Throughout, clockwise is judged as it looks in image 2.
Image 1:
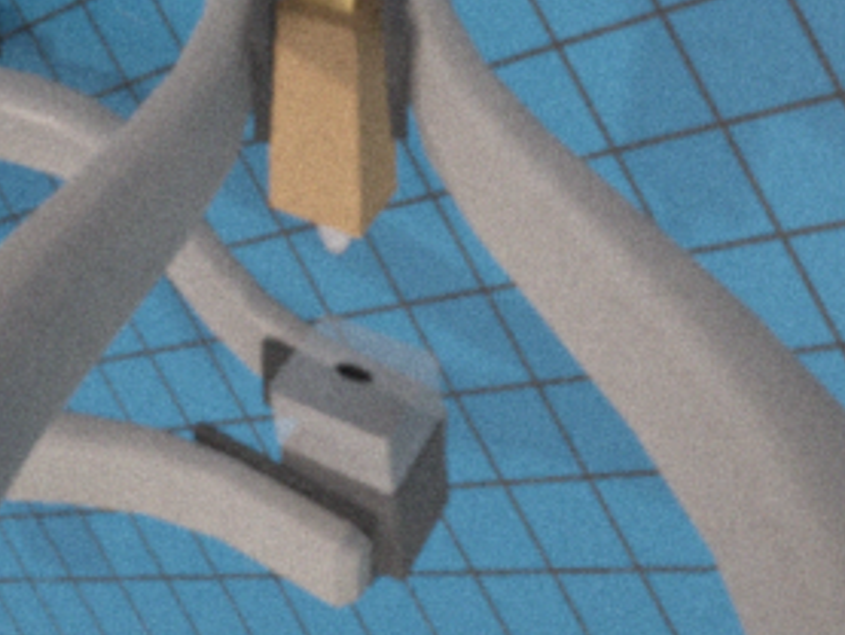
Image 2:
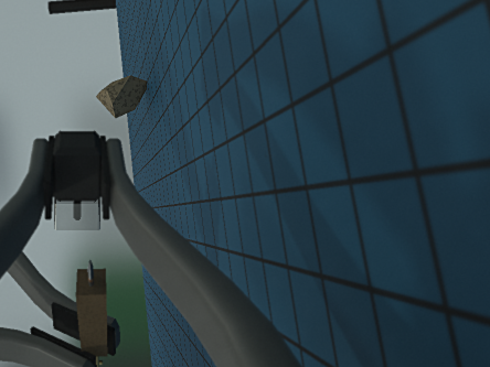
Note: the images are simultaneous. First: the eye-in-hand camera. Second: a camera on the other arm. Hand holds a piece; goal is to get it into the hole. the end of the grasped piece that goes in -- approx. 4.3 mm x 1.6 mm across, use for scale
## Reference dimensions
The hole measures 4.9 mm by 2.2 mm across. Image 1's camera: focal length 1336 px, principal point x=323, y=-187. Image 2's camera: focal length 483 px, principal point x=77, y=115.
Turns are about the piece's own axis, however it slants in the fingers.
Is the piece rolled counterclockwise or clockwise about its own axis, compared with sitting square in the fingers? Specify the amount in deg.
29° counterclockwise

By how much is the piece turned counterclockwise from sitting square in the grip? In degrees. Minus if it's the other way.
+29
